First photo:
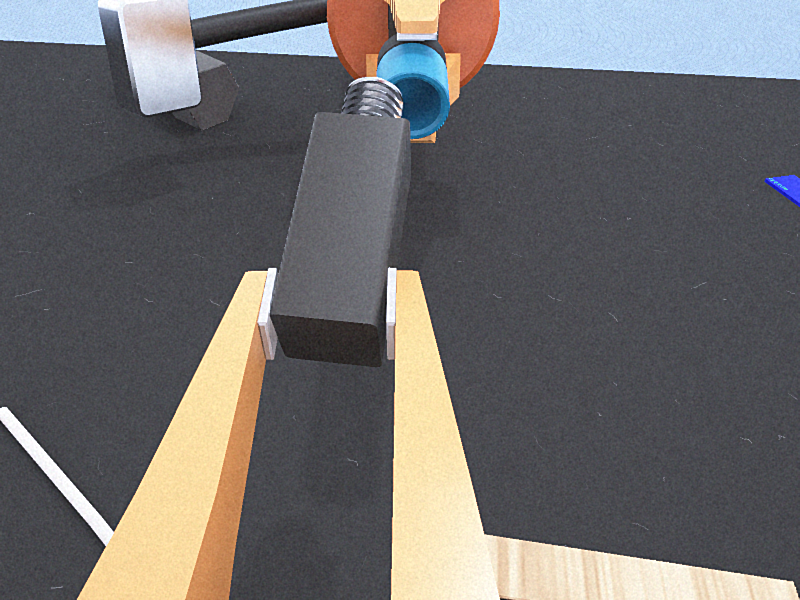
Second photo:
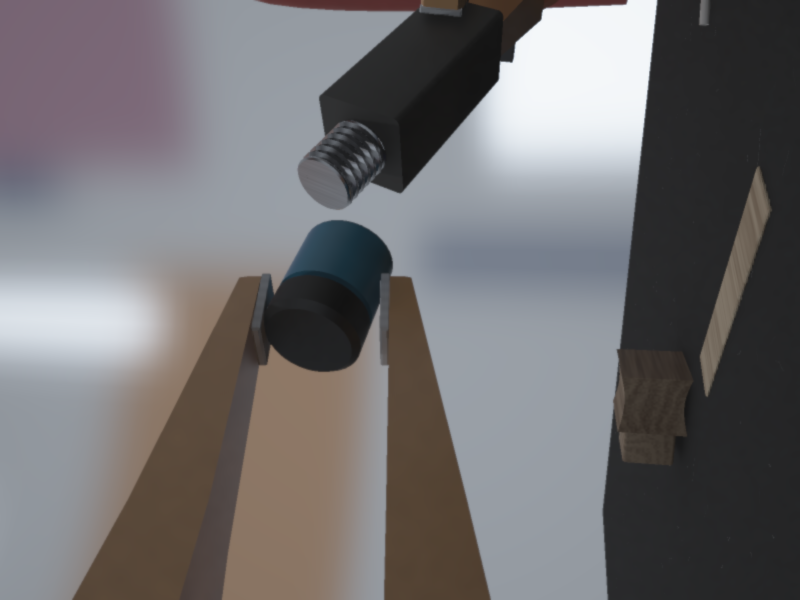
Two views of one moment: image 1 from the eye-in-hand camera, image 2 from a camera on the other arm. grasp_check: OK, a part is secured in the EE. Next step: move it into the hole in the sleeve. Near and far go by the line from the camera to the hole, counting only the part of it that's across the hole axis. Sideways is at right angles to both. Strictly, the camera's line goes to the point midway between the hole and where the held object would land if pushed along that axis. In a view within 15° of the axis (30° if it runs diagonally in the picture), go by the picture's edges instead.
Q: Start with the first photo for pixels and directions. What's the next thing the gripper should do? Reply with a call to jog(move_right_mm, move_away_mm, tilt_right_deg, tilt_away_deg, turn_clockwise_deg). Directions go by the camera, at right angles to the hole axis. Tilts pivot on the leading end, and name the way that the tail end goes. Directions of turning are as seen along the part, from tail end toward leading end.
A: jog(10.4, 9.6, 6, -18, 0)
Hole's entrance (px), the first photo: (412, 107)
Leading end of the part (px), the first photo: (374, 97)
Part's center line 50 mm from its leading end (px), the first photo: (344, 256)
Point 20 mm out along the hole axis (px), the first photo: (412, 145)
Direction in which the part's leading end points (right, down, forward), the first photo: [0.13, -0.88, 0.46]
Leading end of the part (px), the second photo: (322, 185)
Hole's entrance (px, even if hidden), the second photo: (348, 256)
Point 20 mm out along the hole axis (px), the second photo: (372, 206)
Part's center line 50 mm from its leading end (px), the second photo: (427, 78)
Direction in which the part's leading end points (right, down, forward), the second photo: [-0.52, 0.67, -0.52]
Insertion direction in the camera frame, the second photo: [-0.25, 0.67, -0.70]
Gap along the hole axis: 12.2 mm
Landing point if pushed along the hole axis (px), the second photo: (305, 215)
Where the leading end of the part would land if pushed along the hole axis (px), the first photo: (376, 75)
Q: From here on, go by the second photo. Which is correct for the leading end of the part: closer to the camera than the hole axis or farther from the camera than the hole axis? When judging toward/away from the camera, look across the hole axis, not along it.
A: Closer
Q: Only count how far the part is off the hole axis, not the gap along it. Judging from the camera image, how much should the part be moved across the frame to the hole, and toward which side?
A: 13.2 mm toward the right
